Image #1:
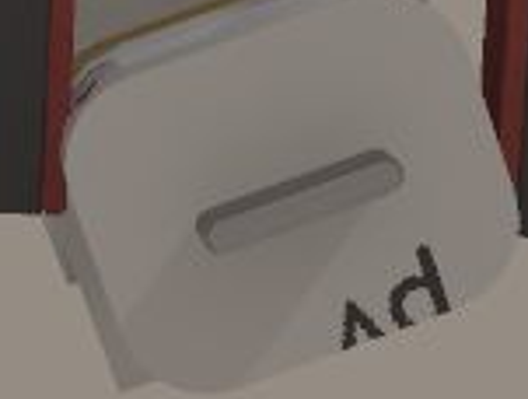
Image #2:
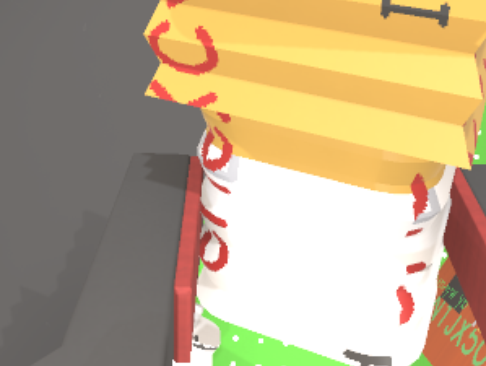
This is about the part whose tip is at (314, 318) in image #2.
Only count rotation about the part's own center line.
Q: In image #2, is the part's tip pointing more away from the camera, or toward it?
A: Away
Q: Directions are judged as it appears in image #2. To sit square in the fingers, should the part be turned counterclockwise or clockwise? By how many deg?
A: 23 degrees counterclockwise
